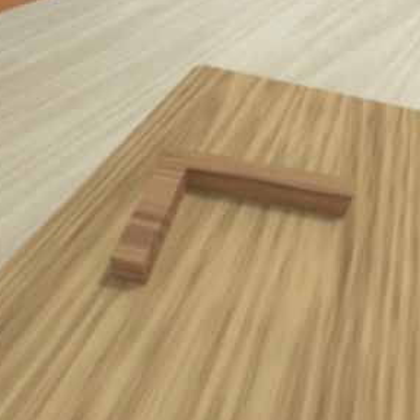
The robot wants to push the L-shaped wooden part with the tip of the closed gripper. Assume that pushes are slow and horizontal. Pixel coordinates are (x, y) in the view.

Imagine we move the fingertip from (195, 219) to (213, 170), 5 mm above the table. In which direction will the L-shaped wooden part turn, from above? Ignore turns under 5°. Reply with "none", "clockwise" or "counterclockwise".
clockwise
